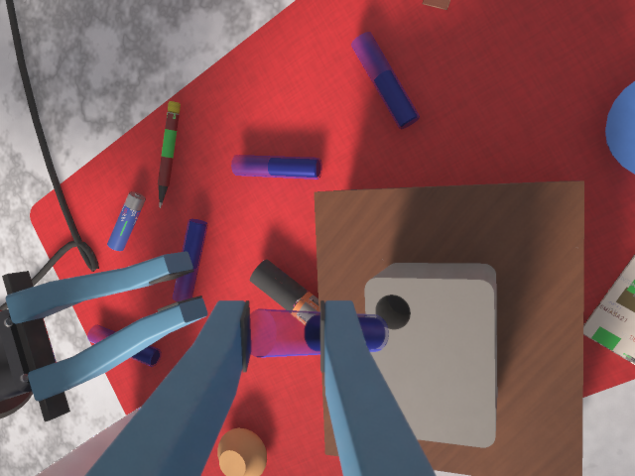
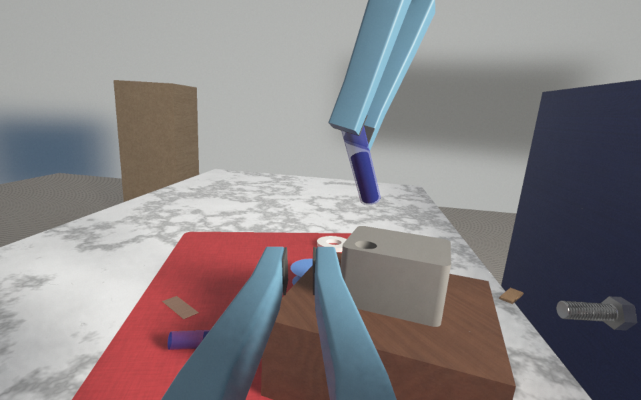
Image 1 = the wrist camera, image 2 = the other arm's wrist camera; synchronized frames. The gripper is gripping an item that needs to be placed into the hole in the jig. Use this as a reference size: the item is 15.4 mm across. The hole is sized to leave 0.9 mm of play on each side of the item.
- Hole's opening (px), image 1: [392, 312]
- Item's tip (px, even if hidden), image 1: [374, 333]
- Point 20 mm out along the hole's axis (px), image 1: [383, 322]
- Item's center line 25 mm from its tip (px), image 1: [337, 333]
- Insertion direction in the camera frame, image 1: [0.34, -0.10, 0.93]
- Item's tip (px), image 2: [370, 200]
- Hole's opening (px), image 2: [366, 244]
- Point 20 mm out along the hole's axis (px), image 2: [368, 220]
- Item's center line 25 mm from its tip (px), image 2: [363, 171]
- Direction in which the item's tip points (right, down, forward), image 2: [0.28, 0.83, 0.48]
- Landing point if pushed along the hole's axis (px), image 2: [366, 244]
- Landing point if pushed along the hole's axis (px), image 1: [392, 312]
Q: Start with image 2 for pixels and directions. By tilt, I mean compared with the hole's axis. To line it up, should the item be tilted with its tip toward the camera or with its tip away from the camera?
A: Tilt it 18° with its tip toward the camera.
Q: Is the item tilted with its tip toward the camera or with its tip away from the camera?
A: It's tilted 18° with its tip away from the camera.
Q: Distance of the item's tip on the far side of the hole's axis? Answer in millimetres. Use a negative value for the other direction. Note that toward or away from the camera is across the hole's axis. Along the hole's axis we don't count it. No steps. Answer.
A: 0
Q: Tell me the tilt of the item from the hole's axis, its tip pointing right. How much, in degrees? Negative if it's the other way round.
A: 17
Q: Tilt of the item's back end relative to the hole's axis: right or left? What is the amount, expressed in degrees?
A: 17 deg left
